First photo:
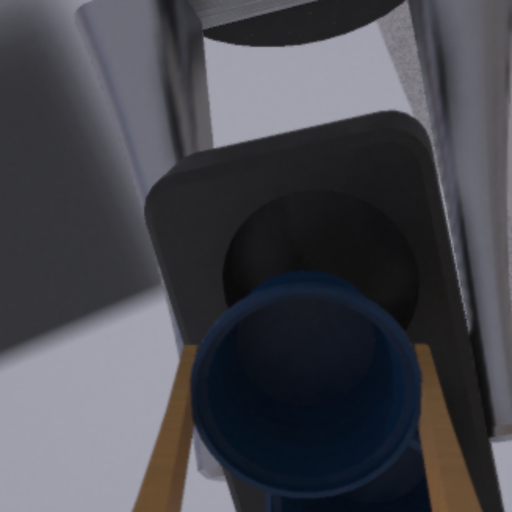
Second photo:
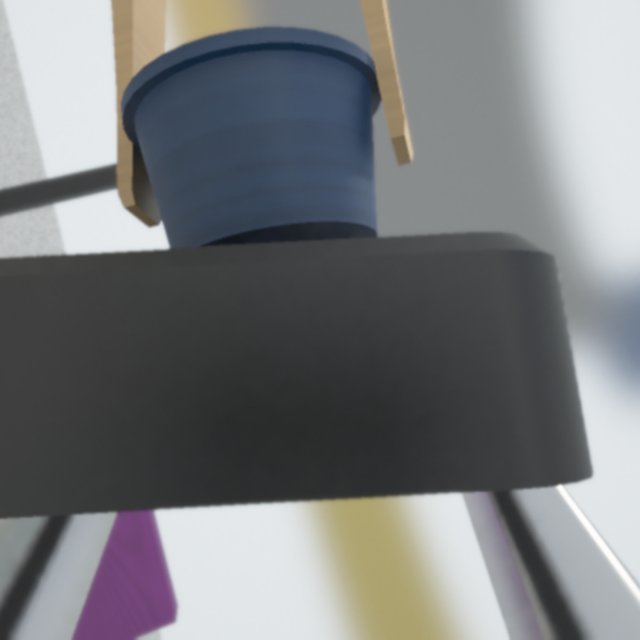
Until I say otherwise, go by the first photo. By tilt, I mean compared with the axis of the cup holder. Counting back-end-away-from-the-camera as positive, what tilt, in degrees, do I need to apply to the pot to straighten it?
4 degrees
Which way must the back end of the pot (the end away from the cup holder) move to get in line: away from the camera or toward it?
Away from the camera
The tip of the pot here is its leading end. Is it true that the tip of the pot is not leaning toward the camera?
Yes
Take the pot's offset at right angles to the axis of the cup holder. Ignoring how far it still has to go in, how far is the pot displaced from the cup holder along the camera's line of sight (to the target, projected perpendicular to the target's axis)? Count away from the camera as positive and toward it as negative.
+8.1 mm
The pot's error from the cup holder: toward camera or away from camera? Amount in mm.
Away from camera, 8.1 mm.
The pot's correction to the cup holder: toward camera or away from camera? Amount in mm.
Toward camera, 8.1 mm.
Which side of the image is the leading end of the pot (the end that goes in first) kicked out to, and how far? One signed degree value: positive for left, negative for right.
6°
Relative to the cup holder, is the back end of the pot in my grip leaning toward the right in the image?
Yes
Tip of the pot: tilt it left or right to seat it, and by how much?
Right by 6°
